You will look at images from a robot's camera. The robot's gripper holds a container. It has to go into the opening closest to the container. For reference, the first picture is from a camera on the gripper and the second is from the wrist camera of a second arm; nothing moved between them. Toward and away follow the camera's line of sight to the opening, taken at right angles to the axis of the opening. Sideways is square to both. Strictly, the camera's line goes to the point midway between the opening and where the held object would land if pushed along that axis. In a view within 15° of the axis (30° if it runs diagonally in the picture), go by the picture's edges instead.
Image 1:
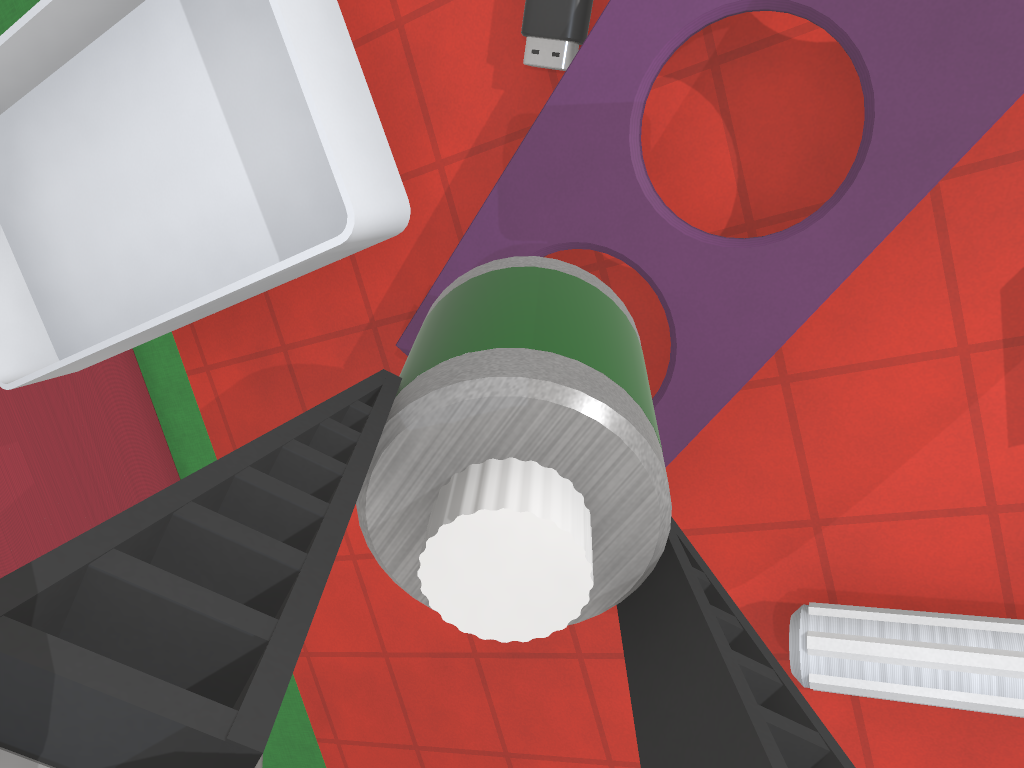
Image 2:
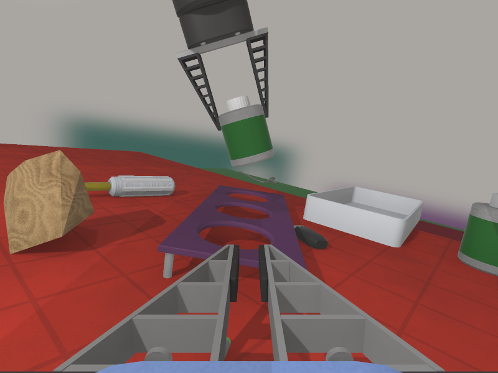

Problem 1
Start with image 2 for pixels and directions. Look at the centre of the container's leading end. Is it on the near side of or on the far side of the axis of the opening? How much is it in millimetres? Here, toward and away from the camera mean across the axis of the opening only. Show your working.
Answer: Image 2: leading end at (253, 161), opening at (248, 195)
Image 1: leading end at (529, 359), opening at (577, 342)
Let g be the gap along the axis, d the offset away from image 2's camera, and s the offset to the right in image 2
s ≈ 0.2 mm
In image 2 it looks 38.8 mm out along the axis: 0.98 g + 0.2 d = 38.8
In image 1 it looks 11.0 mm out along the axis: 0.4 g + 0.86 d + 0.32 s = 11.0
Solving: g = 40.9 mm, d = -6.3 mm
Final answer: Near side, 6.3 mm
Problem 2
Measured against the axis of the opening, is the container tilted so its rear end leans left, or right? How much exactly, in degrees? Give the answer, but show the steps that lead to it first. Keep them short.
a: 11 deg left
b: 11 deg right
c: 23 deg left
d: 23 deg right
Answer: Leading end at (253, 161)
50 mm back along its center line: (241, 116)
If it were straight, that would be at (260, 115)
The difference has a component of 18.2 px left
At about 0.92 px/mm, that's 18.2 / 0.92 = 19.8 mm
Its rear end leans asin(19.8 / 50) = 23° that way, so its leading end points right
Final answer: c
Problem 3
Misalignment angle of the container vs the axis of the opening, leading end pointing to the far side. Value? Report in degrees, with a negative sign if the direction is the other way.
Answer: 2
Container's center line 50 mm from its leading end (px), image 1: (514, 495)
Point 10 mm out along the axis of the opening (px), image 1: (564, 351)
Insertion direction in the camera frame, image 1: [0.42, -0.26, 0.87]
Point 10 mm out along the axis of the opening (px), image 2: (249, 187)
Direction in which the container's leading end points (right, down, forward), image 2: [0.26, 0.95, 0.19]
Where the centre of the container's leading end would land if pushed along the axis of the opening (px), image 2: (248, 196)
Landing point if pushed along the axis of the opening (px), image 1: (589, 324)
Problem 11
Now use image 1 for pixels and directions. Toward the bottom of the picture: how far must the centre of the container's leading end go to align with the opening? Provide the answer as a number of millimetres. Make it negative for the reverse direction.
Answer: 2.6
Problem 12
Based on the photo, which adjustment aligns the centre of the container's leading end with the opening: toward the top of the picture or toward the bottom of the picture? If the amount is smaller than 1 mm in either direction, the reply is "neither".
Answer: Down
